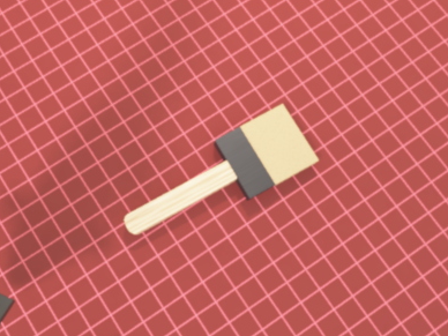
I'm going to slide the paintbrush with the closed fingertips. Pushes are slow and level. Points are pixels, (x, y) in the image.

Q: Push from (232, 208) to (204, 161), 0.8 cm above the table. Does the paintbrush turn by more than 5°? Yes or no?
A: Yes
